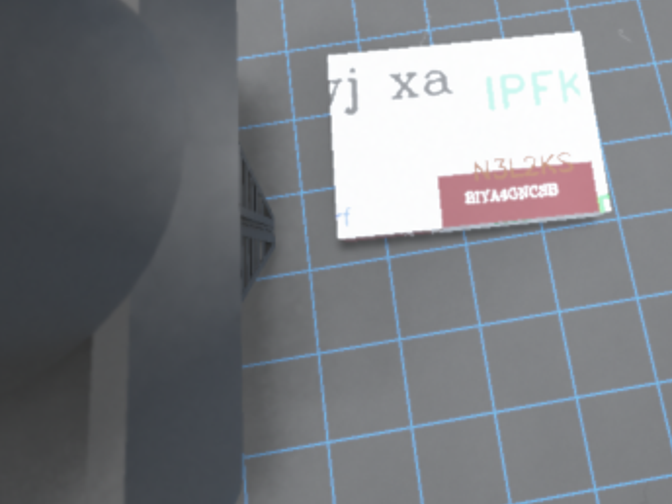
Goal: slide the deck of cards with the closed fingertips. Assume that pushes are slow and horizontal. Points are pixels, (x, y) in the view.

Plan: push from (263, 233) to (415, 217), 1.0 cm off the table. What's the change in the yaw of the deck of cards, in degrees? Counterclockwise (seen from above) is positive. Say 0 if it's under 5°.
14
